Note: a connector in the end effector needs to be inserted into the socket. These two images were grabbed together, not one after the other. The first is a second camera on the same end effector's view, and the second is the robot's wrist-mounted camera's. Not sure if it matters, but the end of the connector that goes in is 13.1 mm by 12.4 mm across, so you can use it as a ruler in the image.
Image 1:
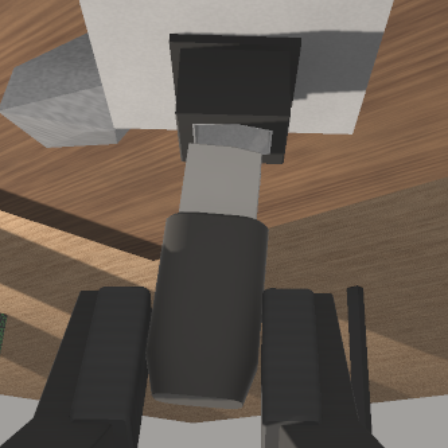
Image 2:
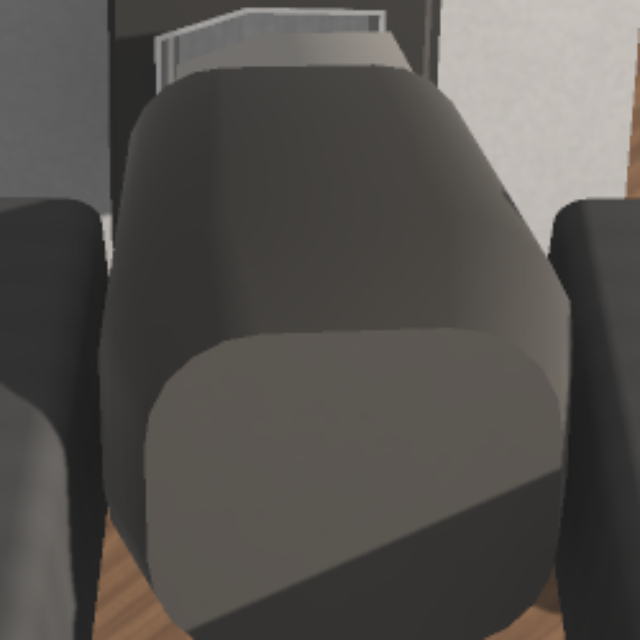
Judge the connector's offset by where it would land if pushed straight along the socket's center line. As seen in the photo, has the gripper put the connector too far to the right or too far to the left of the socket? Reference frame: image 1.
It has put it too far to the left.
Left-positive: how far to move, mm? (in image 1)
-1.1 mm
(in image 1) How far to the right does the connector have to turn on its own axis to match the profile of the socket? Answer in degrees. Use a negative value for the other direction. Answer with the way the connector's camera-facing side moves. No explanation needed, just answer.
1
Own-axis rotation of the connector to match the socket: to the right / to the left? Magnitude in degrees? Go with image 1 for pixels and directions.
1° right
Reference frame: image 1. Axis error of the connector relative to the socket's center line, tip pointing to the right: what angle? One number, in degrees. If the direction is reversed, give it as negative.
4
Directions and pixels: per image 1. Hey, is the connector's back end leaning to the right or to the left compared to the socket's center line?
Left
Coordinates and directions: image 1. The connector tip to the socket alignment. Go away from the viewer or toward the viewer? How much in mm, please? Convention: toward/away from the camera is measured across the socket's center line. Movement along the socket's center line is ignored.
0.1 mm toward
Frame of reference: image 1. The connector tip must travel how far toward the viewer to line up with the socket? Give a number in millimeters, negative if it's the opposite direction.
0.1
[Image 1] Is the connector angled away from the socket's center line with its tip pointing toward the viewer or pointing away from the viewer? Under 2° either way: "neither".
neither
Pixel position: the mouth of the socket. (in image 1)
[232, 141]
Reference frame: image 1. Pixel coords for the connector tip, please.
[226, 159]
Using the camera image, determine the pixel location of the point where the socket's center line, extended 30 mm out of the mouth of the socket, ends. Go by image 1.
[227, 302]
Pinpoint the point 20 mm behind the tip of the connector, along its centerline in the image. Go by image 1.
[213, 265]
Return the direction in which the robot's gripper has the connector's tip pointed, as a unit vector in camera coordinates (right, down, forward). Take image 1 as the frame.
[0.08, -0.85, 0.52]
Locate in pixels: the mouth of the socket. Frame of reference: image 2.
[268, 111]
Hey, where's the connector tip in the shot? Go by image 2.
[284, 129]
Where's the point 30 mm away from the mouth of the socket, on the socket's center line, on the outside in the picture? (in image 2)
[251, 317]
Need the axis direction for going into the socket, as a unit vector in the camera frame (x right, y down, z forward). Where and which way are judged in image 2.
[0.00, -0.25, 0.97]
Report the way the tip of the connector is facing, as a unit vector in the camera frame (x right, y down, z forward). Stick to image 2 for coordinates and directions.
[-0.07, -0.23, 0.97]
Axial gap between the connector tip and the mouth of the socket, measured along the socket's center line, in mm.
3.7 mm
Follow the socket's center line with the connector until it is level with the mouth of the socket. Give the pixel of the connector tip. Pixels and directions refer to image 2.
[285, 111]
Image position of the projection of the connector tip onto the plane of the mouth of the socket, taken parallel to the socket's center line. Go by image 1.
[226, 141]
